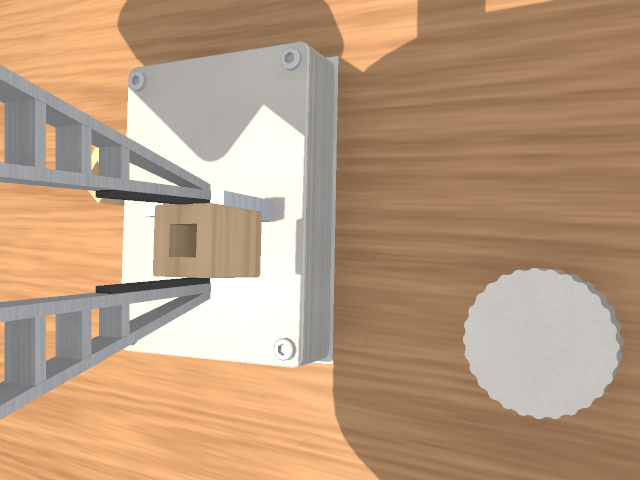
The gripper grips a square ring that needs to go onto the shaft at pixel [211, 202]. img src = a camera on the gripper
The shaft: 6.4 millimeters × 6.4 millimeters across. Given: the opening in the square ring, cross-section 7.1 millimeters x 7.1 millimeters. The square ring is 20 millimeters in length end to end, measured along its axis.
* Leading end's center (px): (233, 244)
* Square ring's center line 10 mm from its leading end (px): (209, 242)
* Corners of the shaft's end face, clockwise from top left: (205, 194), (218, 193), (218, 210), (204, 210)
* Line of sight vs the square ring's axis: 33°
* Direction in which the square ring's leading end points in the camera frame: [0.43, 0.05, 0.90]
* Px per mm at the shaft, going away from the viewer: 3.1
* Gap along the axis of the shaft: 9.1 mm
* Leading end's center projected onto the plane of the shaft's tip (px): (253, 245)
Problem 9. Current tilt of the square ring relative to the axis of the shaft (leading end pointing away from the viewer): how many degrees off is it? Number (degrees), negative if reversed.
0
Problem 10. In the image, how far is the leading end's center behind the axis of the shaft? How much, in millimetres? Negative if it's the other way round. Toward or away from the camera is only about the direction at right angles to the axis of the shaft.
-14.6
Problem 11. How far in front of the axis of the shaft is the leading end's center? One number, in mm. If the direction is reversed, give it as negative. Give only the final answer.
14.6
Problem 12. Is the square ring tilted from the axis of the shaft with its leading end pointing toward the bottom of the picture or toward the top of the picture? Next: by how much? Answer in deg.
0°
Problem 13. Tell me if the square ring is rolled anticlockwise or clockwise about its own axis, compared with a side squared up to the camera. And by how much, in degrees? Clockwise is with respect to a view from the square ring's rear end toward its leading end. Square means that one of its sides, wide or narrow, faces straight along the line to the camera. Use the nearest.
3° anticlockwise
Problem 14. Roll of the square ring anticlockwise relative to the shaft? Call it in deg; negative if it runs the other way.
0
